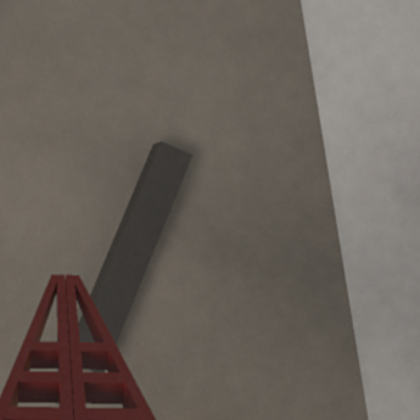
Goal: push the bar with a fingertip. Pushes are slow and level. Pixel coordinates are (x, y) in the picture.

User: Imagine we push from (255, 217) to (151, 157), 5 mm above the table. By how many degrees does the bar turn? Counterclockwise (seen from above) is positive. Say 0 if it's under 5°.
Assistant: 17
